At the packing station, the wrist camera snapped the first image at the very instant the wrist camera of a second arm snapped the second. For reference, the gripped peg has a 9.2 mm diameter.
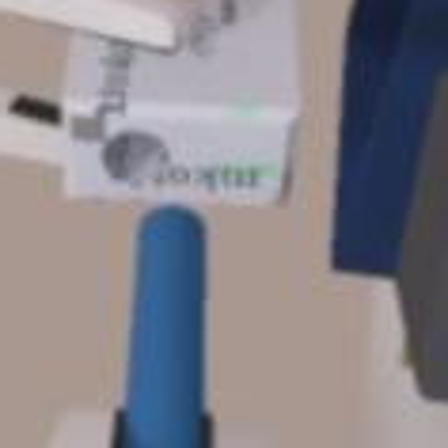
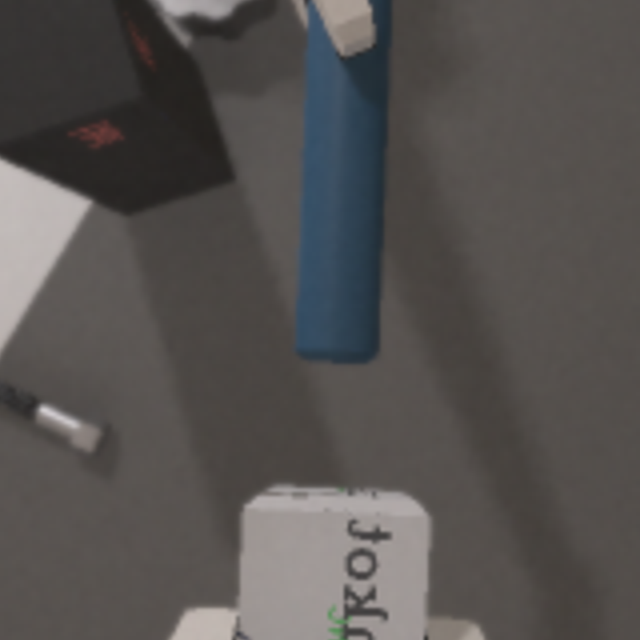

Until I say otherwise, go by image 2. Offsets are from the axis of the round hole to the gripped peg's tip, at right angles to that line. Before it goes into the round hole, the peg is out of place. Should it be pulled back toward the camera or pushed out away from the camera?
Pulled back
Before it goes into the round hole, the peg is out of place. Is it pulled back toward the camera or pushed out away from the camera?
Pushed out
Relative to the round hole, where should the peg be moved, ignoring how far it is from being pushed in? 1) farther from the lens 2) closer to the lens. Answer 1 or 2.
2
